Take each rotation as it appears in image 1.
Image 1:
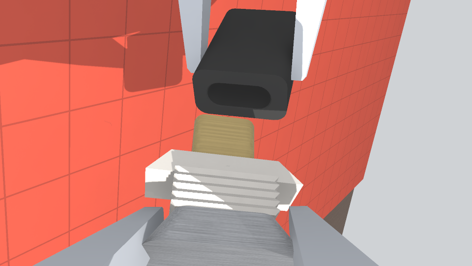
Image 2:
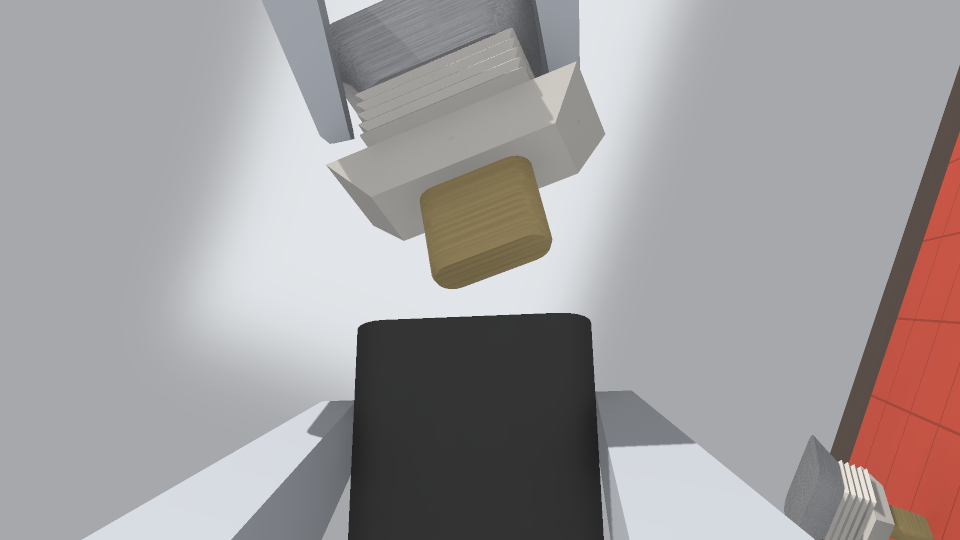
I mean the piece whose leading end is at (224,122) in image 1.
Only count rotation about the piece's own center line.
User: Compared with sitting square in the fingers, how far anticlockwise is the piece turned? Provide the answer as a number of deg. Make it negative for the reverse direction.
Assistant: -14
